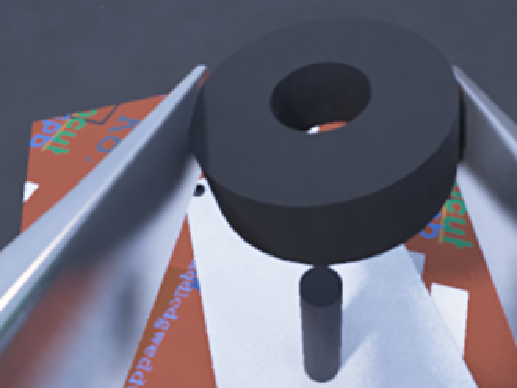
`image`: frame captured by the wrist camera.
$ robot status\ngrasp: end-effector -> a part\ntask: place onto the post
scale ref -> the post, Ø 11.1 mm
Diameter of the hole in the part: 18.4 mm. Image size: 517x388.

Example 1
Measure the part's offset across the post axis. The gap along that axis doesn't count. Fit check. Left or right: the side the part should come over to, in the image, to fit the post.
Left
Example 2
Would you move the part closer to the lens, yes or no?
Yes
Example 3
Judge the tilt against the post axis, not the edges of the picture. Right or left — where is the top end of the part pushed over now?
It is pushed over to the left.
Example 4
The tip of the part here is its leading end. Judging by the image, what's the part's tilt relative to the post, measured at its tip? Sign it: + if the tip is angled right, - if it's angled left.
9°
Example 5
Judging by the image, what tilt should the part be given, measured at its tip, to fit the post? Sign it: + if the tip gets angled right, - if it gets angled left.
-9°
